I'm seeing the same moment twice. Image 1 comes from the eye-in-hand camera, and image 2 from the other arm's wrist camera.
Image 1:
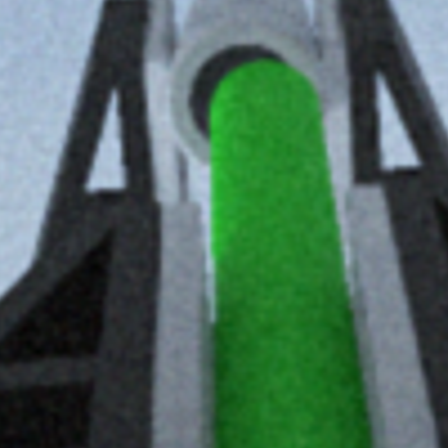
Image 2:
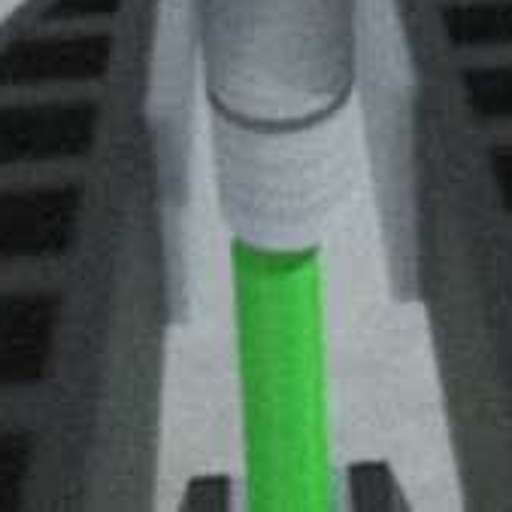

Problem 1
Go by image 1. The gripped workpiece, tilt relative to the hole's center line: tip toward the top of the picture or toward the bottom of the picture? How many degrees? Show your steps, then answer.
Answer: Tip at [265, 113]
30 mm back along its center line: [285, 349]
If it were straight, that would be at [269, 217]
The difference has a component of 135.4 px toward the bottom of the picture
At about 22.38 px/mm, that's 135.4 / 22.38 = 6.1 mm
Its back end leans asin(6.1 / 30) = 12° that way, so its tip points toward the top of the picture
Final answer: up, 12°

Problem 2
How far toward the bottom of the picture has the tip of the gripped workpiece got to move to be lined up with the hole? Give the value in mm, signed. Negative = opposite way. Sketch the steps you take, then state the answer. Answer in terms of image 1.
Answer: Tip at [265, 113], hole at [245, 100]
Gap along the axis ≈ 4.8 mm
Pushed straight in, it lands at [265, 101]
Its miss has a component of 0.9 px toward the bottom of the picture
Scale that way ≈ 16.24 px/mm
Offset = 0.9 / 16.24 = 0.1 mm
Final answer: -0.1

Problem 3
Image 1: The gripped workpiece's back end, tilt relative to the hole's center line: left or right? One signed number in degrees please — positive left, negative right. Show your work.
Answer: Tip at [265, 113]
30 mm back along its center line: [285, 349]
If it were straight, that would be at [269, 217]
The difference has a component of 16.2 px right
At about 22.57 px/mm, that's 16.2 / 22.57 = 0.7 mm
Its back end leans asin(0.7 / 30) = 1° that way, so its tip points left
Final answer: -1
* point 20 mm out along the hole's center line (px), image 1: [243, 157]
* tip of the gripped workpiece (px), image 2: [274, 245]
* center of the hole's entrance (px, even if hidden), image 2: [288, 195]
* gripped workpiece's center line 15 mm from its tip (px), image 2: [284, 411]
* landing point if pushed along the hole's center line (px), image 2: [271, 198]
